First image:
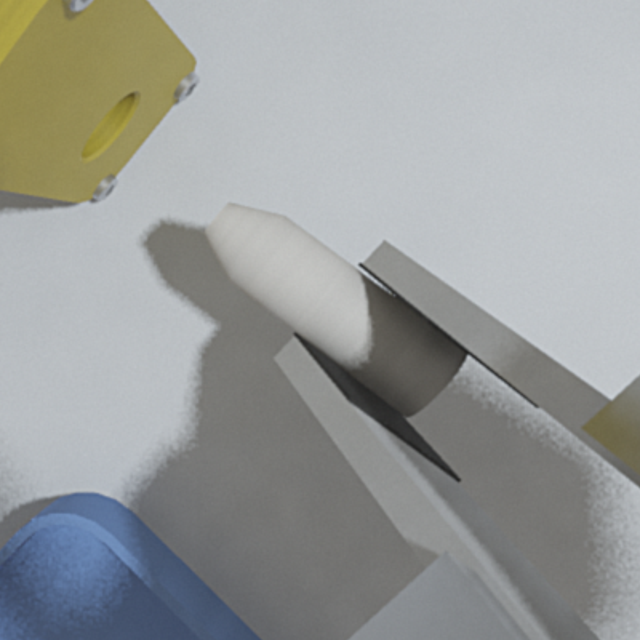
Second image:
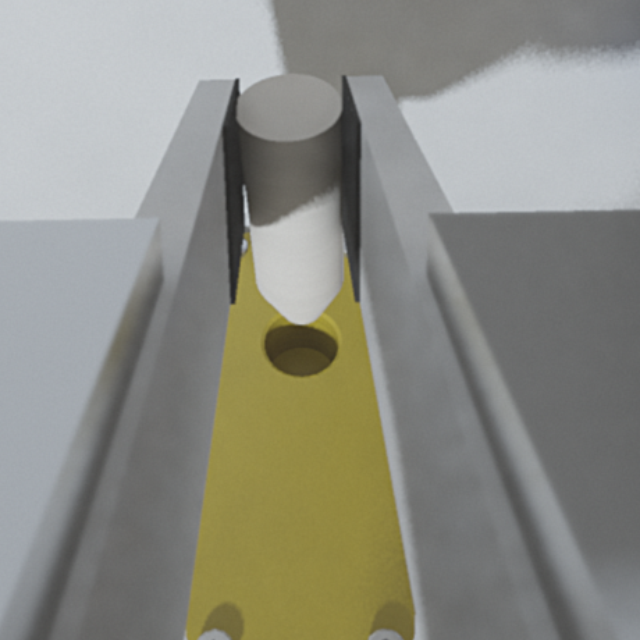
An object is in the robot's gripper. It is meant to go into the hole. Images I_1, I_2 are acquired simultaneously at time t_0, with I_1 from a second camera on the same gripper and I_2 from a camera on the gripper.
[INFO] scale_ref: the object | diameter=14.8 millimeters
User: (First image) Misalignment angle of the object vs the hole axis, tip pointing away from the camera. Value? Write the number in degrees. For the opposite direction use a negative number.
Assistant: -3
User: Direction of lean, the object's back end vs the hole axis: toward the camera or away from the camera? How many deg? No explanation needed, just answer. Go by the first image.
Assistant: away, 3°
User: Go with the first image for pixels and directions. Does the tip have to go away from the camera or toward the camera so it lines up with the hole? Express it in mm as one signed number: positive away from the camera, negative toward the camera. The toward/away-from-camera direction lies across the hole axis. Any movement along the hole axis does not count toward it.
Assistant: 10.8
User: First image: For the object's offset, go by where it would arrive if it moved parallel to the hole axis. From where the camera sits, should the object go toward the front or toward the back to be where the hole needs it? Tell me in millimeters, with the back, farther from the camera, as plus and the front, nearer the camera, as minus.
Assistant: +10.8 mm
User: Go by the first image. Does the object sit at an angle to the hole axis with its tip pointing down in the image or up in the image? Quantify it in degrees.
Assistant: down, 2°
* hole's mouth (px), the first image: x=110, y=127
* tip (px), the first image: x=216, y=218
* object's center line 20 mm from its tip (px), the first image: x=309, y=288
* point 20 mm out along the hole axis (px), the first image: x=189, y=191
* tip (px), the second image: x=302, y=307
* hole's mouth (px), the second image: x=301, y=341
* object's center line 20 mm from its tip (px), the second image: x=296, y=231
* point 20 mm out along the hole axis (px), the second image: x=300, y=285
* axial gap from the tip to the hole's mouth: 28.6 mm
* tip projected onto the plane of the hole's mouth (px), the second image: x=302, y=387
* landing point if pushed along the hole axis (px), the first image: x=96, y=121
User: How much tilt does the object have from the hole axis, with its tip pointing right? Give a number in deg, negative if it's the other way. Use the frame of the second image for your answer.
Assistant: 2
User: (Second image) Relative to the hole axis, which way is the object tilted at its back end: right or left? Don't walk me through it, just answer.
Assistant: left
